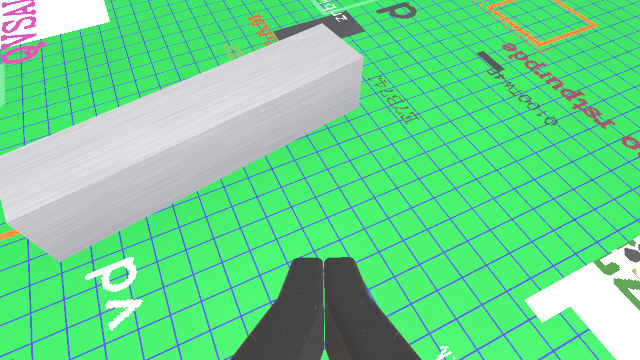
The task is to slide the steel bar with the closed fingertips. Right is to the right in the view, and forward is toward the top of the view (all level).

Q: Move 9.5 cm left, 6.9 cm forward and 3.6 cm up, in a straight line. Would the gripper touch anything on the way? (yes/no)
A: no

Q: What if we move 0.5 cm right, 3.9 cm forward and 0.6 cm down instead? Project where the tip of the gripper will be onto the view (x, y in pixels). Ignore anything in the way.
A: [338, 179]

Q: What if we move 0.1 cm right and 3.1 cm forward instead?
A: [325, 189]
